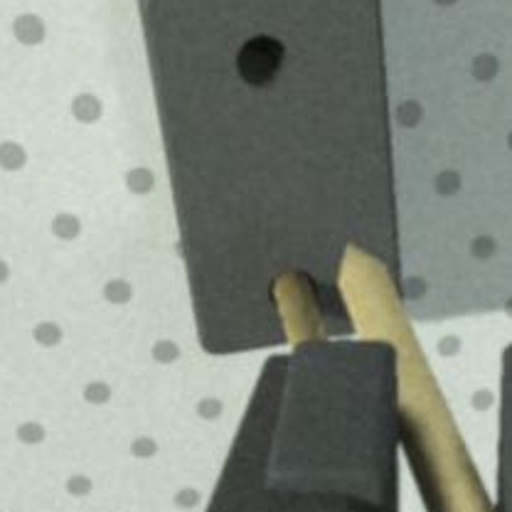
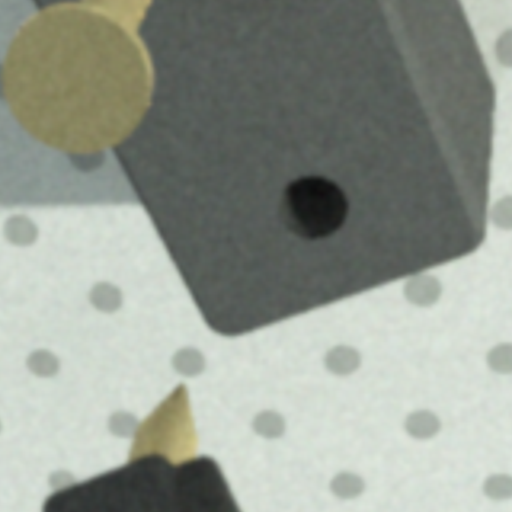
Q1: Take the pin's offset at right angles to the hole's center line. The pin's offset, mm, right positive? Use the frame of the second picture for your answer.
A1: -6.6 mm
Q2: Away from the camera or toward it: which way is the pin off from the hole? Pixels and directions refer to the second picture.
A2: toward
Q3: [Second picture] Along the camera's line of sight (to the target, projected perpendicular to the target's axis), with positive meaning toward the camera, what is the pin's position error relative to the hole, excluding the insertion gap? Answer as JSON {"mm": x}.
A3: {"mm": 3.8}
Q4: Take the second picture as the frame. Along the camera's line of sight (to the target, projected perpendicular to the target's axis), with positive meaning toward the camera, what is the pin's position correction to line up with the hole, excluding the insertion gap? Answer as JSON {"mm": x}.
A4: {"mm": -3.8}
